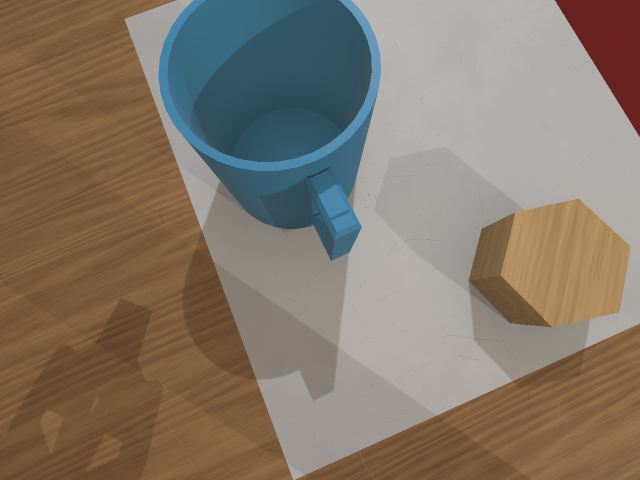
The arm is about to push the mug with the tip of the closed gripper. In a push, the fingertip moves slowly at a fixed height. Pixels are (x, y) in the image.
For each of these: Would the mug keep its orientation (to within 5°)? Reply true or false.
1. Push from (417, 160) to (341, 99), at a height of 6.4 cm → false
